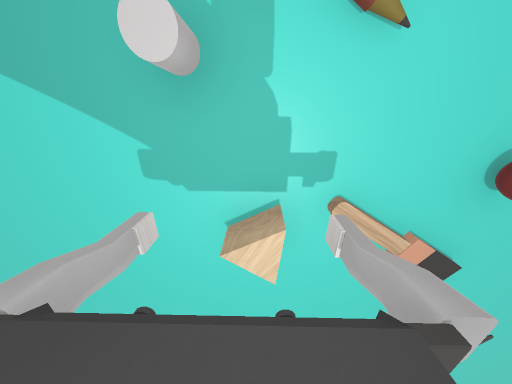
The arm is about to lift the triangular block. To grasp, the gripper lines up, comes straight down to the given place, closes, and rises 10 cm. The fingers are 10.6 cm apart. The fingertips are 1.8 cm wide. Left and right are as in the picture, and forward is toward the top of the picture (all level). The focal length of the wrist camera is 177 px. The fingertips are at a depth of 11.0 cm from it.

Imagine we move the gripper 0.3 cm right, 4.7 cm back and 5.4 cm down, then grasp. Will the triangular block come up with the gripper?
Yes.

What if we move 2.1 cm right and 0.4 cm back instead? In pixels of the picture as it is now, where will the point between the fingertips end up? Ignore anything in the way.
[274, 232]

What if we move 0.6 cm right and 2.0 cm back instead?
[251, 251]

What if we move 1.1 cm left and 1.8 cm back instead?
[225, 248]

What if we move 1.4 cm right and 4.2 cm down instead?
[262, 197]
